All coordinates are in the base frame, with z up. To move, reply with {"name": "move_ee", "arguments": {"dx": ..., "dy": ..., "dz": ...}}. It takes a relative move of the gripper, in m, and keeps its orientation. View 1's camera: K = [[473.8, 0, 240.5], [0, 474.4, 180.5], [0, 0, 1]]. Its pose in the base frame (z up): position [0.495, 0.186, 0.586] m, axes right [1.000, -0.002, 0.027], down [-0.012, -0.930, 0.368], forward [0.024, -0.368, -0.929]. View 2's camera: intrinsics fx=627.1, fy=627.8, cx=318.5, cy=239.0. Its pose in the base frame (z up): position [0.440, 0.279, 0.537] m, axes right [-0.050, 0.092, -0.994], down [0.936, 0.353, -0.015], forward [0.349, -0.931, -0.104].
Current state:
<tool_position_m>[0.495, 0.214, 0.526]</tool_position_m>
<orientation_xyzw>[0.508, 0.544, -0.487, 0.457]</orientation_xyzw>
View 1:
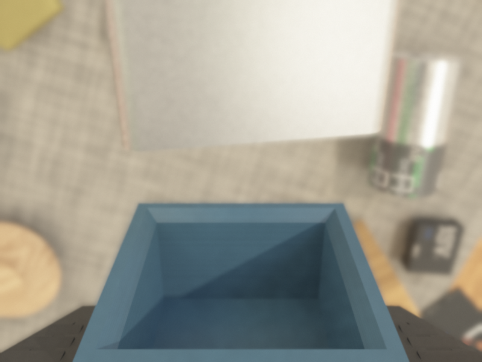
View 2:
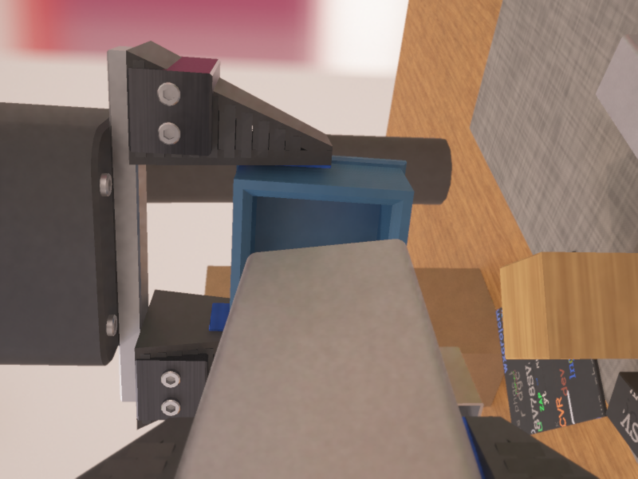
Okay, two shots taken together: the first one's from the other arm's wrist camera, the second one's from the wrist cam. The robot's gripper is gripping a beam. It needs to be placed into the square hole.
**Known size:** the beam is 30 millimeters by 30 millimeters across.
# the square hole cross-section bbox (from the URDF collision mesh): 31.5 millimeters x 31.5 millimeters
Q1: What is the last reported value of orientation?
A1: [0.508, 0.544, -0.487, 0.457]
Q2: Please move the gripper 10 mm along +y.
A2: {"name": "move_ee", "arguments": {"dx": 0.000, "dy": 0.010, "dz": 0.000}}
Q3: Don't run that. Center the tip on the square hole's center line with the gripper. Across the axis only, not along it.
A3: {"name": "move_ee", "arguments": {"dx": 0.001, "dy": 0.000, "dz": 0.002}}
